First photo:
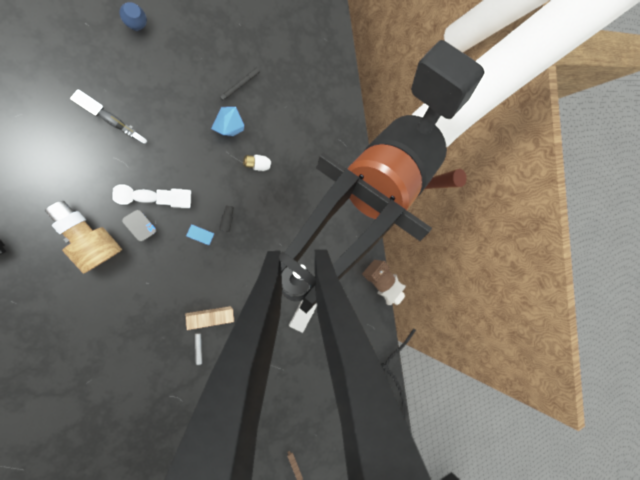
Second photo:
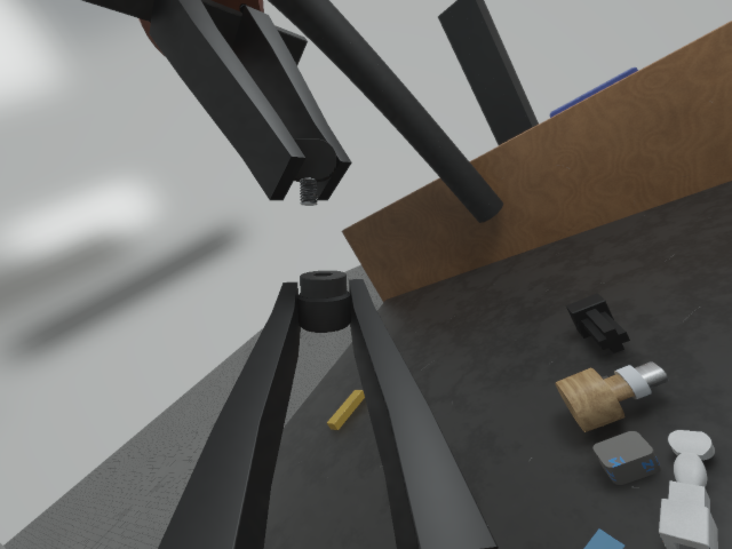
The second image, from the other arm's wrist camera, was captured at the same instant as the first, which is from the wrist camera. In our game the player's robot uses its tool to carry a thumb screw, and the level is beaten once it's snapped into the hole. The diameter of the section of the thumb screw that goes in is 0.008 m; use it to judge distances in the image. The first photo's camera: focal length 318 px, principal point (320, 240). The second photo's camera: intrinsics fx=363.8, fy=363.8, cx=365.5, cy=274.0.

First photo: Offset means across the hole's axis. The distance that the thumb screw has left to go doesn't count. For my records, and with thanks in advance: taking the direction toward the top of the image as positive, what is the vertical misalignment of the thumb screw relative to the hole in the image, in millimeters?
-2.6 mm

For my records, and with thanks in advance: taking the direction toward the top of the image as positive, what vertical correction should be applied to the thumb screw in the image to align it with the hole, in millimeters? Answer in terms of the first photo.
+2.6 mm

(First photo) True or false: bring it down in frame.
False

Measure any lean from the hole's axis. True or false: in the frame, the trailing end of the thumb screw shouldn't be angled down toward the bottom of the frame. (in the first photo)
True

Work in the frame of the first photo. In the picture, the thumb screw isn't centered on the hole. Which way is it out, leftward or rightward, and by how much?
Rightward, 4.0 mm

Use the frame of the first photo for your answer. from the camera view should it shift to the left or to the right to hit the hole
to the left

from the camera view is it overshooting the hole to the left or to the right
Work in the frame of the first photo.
to the right

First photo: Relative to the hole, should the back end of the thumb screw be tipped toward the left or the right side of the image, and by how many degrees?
Toward the right side, 6 degrees

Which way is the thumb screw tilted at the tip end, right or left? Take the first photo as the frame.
Right

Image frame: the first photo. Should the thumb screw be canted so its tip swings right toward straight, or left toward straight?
Left
